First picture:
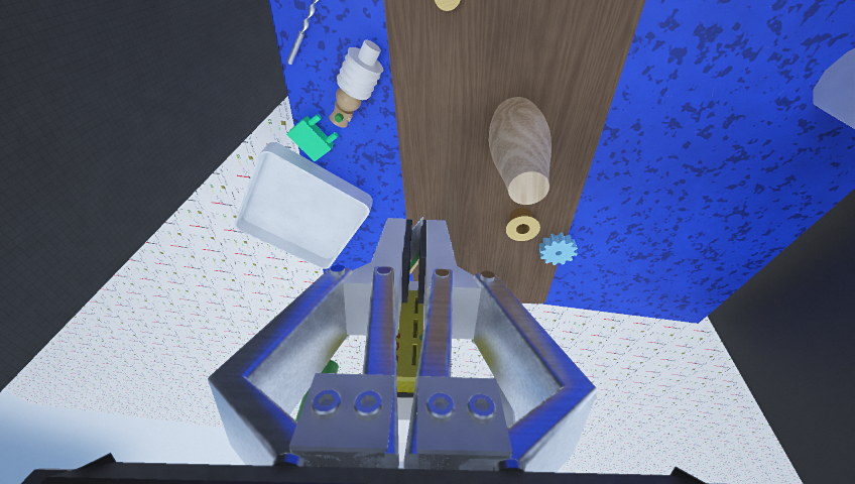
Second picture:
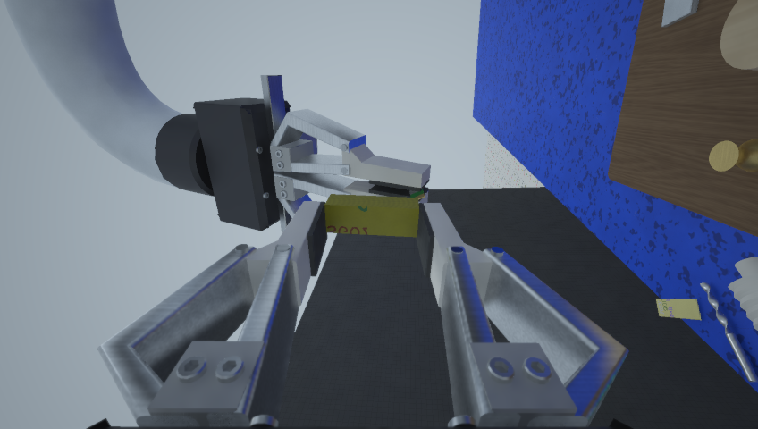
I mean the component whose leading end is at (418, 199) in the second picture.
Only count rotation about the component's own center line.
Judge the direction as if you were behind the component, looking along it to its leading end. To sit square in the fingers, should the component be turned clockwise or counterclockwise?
Counterclockwise
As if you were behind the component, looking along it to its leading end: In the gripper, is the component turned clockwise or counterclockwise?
Clockwise
